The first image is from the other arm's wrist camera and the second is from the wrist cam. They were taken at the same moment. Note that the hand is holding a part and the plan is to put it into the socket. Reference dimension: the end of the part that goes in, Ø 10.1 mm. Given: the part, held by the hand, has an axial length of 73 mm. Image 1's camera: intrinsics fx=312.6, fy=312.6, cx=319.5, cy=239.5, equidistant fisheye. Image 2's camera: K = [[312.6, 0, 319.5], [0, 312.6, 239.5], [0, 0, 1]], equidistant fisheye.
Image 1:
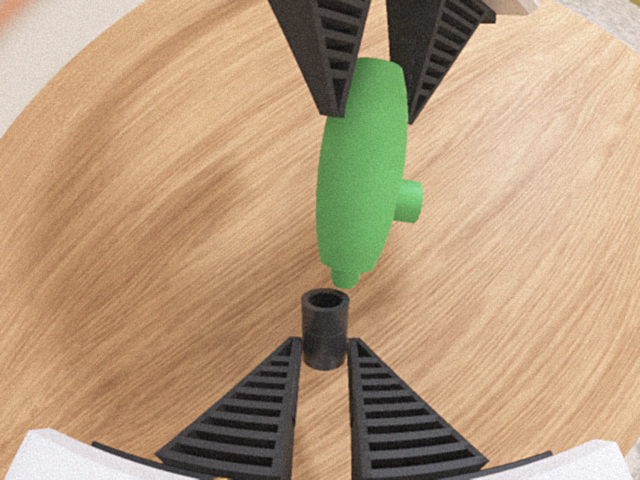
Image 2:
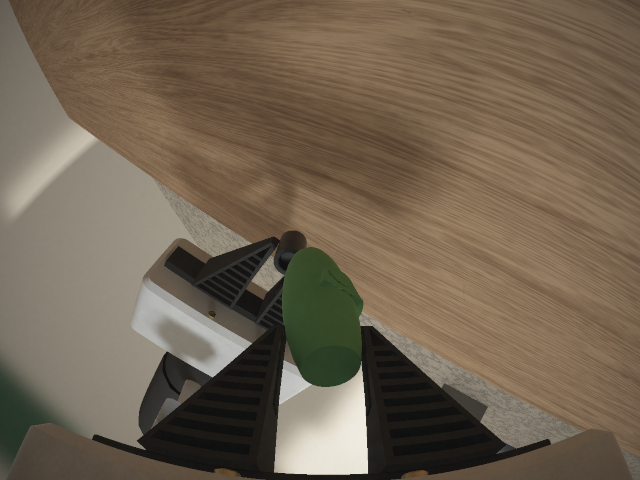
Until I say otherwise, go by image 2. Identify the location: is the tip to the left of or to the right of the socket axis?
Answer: right

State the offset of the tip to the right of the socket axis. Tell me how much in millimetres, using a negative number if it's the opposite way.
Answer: +9.1

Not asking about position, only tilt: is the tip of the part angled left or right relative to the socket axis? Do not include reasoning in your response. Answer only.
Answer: left

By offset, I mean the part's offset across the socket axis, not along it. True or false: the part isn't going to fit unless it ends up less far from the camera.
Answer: False
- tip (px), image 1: [343, 285]
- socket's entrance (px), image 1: [325, 299]
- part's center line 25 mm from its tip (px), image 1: [354, 212]
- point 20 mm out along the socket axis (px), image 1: [326, 238]
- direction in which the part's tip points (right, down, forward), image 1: [-0.12, 0.96, 0.25]
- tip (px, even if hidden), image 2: [308, 257]
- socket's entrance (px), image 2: [288, 262]
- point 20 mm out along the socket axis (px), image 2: [284, 282]
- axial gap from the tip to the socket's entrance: 0.8 mm
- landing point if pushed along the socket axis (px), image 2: [308, 256]
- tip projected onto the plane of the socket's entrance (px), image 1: [343, 287]

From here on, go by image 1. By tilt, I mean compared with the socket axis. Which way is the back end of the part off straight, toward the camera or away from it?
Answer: Away from the camera, by 4°.
